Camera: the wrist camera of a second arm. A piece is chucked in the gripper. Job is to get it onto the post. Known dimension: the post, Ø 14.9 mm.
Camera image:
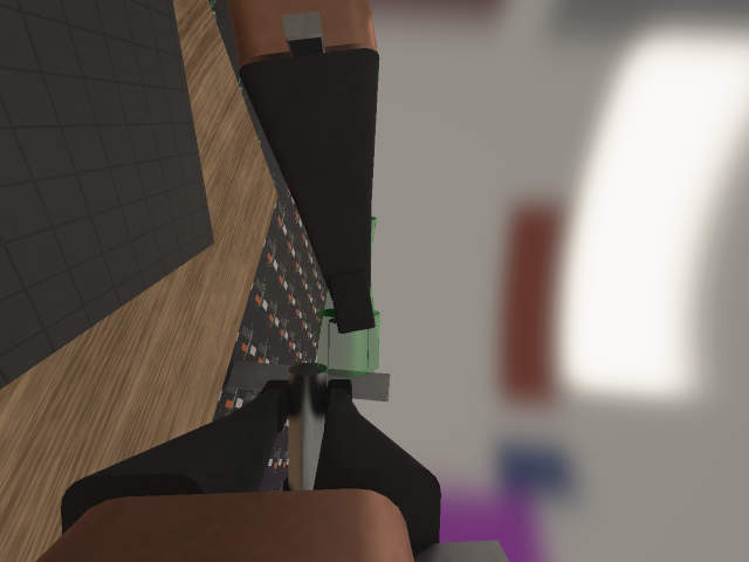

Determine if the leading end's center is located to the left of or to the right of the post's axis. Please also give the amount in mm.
16 mm right
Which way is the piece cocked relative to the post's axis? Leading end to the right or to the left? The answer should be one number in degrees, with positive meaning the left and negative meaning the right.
0
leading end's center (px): (348, 365)
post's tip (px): (307, 368)
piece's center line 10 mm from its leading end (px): (348, 341)
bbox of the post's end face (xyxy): [288, 362, 327, 375]
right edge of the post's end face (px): (327, 368)
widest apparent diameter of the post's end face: 39 px
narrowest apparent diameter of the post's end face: 13 px
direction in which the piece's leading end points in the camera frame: [-0.02, 1.00, 0.07]
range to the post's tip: 13.6 cm
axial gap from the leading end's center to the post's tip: 1 mm
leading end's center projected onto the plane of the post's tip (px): (348, 368)
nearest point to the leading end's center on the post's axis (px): (307, 366)
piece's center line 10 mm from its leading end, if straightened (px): (348, 341)
